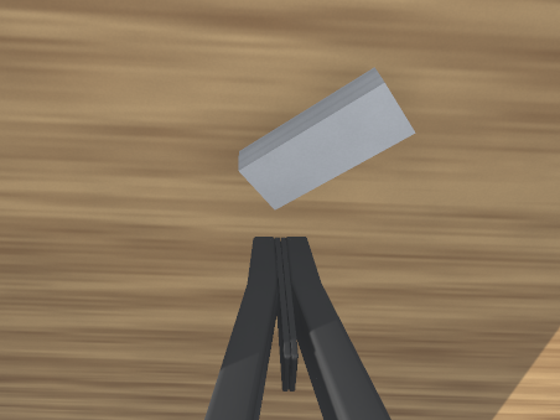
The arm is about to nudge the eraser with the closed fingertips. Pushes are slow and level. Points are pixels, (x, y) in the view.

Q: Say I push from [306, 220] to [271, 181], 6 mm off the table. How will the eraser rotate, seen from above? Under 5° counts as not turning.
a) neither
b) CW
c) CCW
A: b
